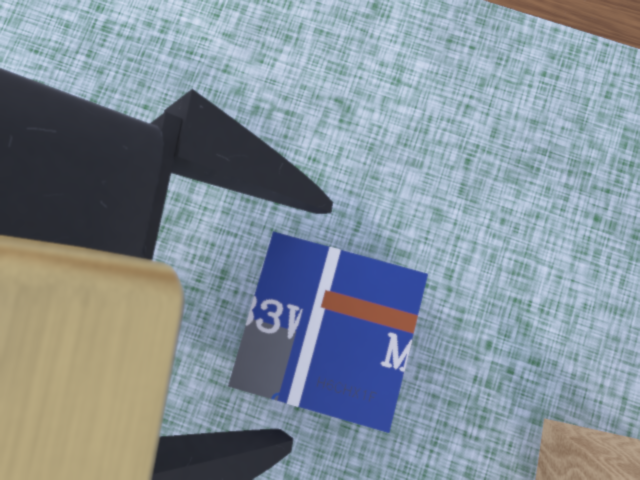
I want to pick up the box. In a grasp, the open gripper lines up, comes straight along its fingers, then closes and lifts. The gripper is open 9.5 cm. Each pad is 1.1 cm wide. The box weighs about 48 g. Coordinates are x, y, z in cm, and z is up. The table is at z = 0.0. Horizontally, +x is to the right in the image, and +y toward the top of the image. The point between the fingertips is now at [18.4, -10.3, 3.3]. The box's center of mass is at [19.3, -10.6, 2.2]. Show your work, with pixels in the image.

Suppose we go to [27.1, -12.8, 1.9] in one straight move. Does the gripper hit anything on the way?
Path of the gripper's tip: [306, 320] to [495, 372]
Height above the table: 3.3 cm to 1.9 cm
Nothing is in the way.
Answer: No.
